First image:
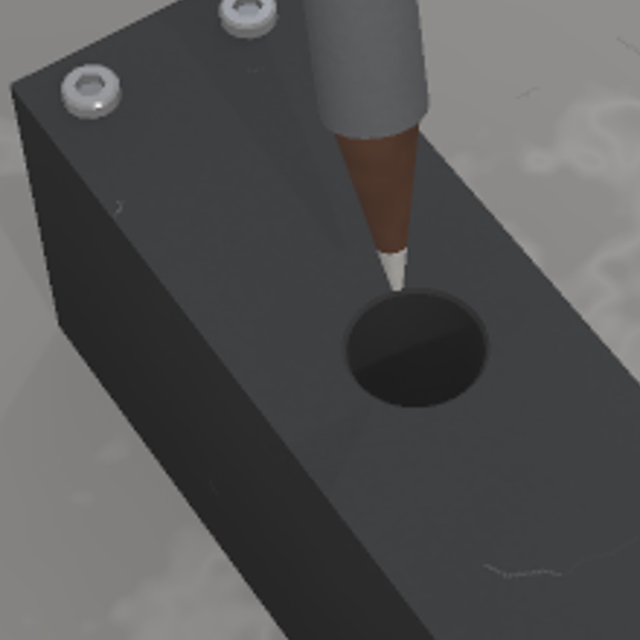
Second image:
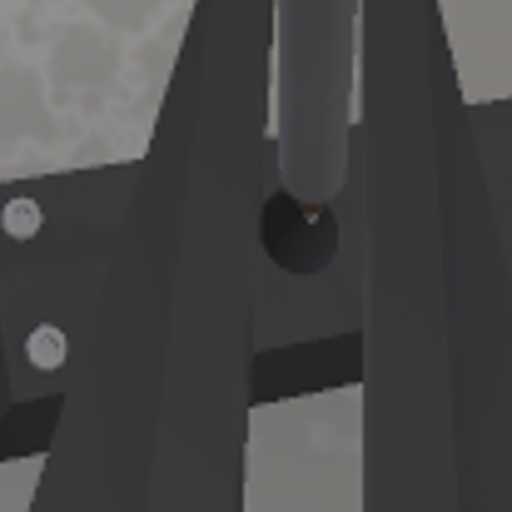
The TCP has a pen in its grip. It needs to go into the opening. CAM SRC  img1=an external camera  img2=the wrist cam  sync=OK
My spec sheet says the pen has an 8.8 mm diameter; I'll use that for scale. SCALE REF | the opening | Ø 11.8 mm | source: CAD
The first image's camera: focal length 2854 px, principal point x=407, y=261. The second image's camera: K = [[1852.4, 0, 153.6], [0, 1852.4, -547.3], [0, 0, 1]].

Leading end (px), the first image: x=397, y=287
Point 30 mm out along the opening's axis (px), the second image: x=373, y=155
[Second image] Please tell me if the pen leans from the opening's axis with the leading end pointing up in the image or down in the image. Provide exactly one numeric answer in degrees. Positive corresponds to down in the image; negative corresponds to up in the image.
1
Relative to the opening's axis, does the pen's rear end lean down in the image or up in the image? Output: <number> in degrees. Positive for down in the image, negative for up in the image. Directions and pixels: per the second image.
-1
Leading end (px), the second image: x=311, y=219
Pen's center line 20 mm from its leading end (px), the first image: x=371, y=85
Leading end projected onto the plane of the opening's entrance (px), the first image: x=399, y=341
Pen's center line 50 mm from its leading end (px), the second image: x=316, y=66
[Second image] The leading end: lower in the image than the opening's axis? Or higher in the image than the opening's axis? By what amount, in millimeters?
Lower, 1.1 mm
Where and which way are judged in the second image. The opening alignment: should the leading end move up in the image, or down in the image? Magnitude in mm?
Up, 1.1 mm
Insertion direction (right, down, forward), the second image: [-0.26, 0.63, 0.73]
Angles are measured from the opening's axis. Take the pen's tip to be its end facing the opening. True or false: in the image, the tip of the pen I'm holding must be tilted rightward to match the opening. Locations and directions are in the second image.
False
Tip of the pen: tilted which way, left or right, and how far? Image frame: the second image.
18° to the right
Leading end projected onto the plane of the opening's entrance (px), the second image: x=293, y=237
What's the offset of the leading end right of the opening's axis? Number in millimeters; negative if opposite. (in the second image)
-1.1
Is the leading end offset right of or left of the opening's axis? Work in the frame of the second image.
Left
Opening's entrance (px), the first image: x=415, y=347
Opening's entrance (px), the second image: x=300, y=230
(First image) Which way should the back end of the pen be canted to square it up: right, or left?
It should be canted right.
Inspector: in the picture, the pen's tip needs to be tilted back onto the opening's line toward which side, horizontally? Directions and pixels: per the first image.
Left
